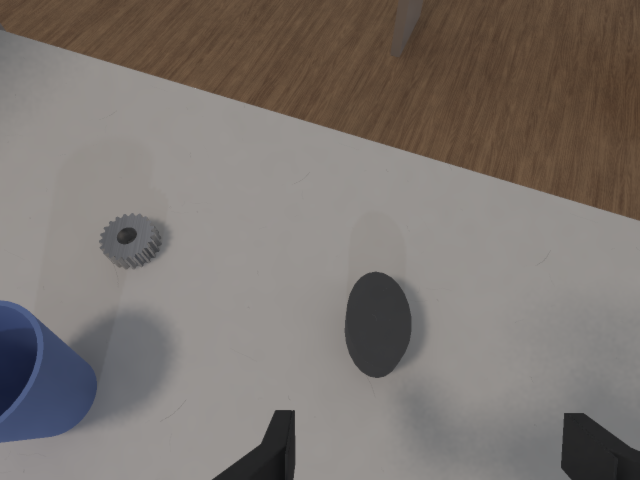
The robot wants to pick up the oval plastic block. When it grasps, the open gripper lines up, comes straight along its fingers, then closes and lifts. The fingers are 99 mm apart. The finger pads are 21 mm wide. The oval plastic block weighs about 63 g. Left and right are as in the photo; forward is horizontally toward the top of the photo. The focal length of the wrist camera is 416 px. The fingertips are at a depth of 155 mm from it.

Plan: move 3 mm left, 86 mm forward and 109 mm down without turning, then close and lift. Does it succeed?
Yes
